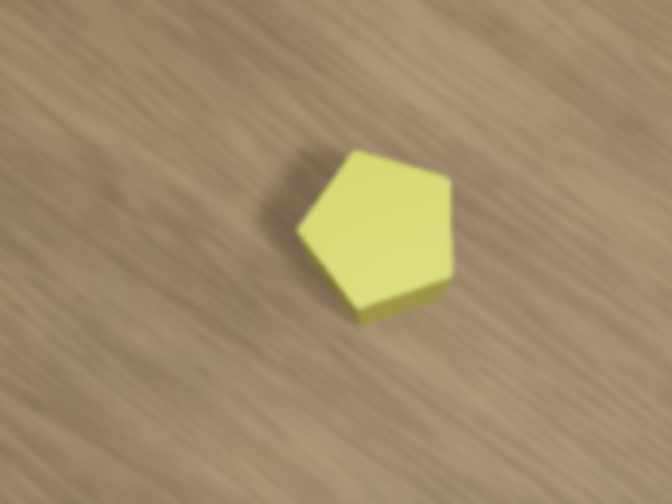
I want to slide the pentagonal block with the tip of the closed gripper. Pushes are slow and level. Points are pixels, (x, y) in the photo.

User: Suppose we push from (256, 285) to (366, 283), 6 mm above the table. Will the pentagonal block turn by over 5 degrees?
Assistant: Yes.
